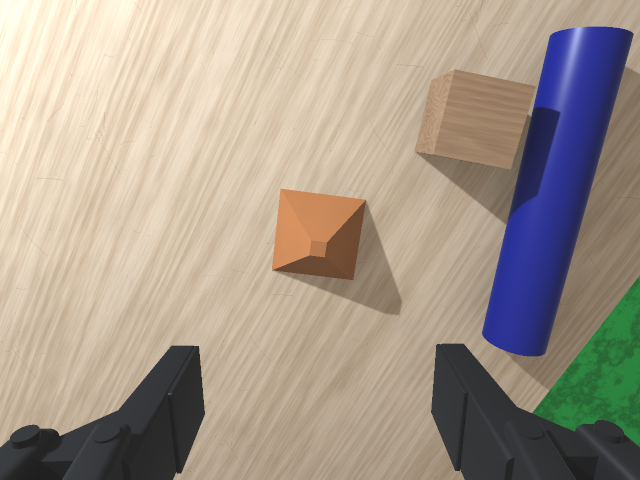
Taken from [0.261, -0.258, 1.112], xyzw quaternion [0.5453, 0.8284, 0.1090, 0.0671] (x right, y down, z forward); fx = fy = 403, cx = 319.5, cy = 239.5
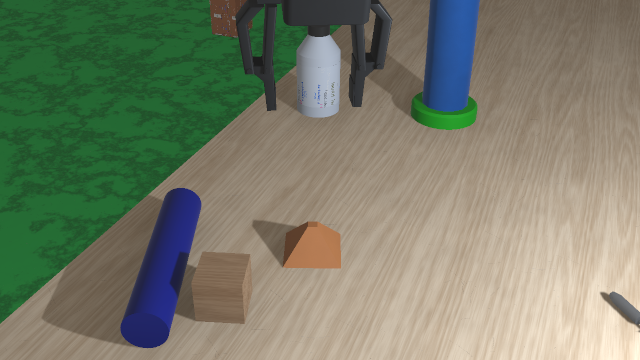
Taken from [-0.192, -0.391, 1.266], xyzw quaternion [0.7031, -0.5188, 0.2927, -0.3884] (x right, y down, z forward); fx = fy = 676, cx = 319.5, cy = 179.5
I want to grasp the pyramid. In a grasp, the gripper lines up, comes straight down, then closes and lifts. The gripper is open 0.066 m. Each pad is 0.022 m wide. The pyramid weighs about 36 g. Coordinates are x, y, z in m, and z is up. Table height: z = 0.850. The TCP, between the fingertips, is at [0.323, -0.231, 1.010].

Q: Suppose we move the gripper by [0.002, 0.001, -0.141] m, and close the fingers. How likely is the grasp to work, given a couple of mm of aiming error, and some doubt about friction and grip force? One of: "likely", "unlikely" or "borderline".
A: borderline
